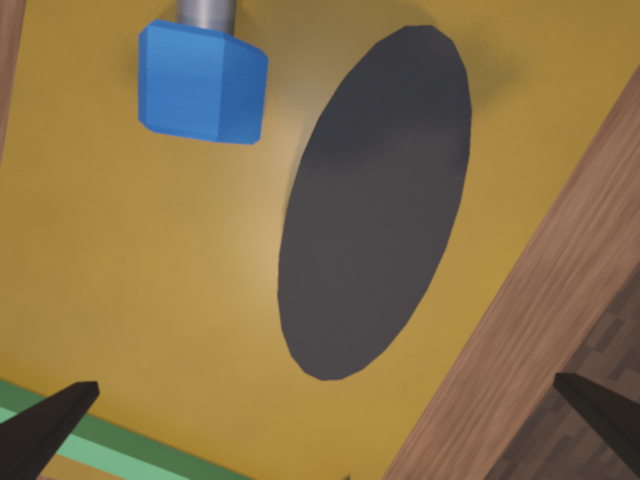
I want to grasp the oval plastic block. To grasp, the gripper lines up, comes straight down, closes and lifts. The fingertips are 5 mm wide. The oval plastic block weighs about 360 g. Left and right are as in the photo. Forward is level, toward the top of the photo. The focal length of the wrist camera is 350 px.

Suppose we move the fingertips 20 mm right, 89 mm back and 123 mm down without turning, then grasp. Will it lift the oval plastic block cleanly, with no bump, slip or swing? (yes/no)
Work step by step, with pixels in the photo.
Open fingertips: [265, 365] and [428, 363]
Their height above the table: 7 mm
Way in: clear.
Between the pads: nothing. They close 8 mm to the side of it.
Answer: no
